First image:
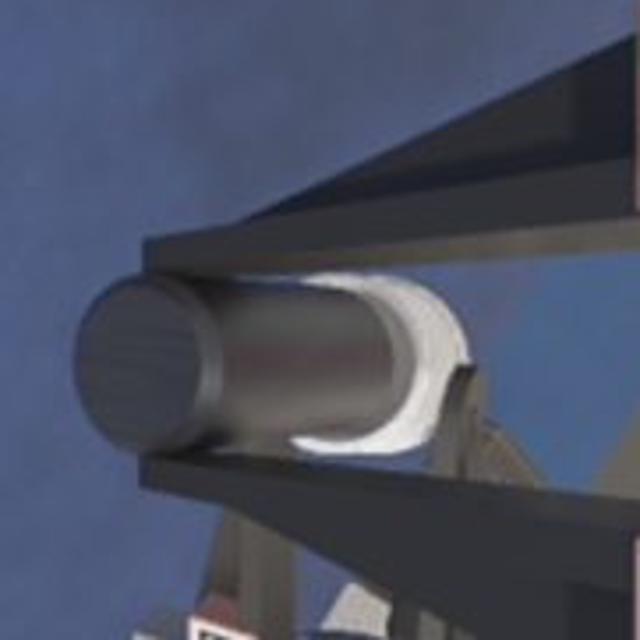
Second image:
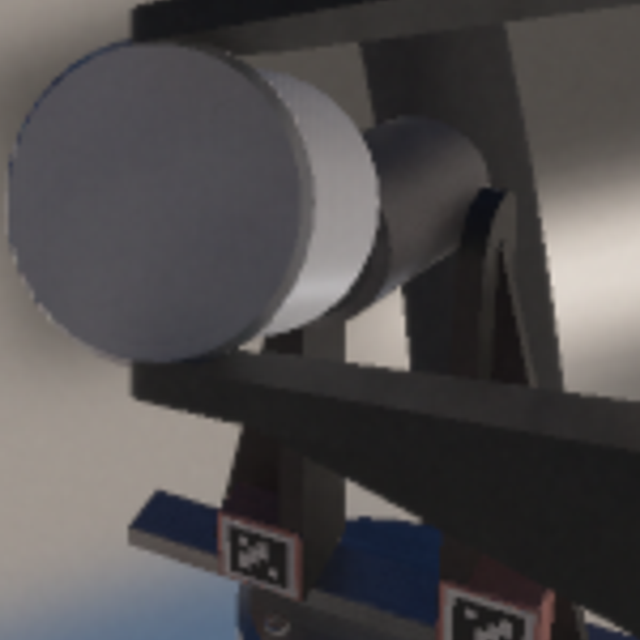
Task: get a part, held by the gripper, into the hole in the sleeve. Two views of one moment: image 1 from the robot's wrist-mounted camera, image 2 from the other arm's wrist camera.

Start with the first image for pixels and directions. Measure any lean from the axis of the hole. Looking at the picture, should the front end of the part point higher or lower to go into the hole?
lower

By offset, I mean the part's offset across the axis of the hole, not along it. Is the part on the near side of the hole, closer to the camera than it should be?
Yes

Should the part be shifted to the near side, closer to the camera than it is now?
No

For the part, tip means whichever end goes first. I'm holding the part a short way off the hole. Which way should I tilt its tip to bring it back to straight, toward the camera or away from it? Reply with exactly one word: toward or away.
away

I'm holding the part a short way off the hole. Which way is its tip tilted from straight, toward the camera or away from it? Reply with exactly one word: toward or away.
toward

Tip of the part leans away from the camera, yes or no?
No
